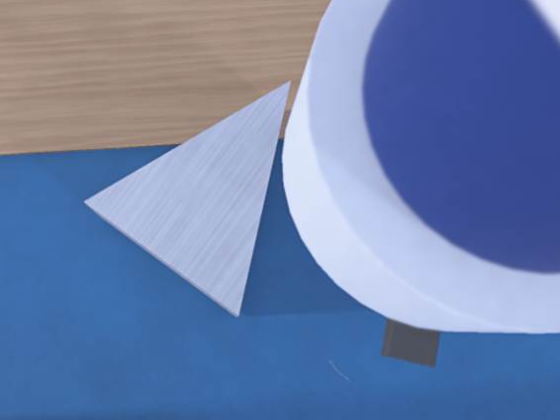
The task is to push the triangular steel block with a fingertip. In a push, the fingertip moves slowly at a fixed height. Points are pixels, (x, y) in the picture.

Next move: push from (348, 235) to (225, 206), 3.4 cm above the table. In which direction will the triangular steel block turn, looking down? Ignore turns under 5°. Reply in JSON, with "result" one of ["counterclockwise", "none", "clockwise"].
{"result": "none"}
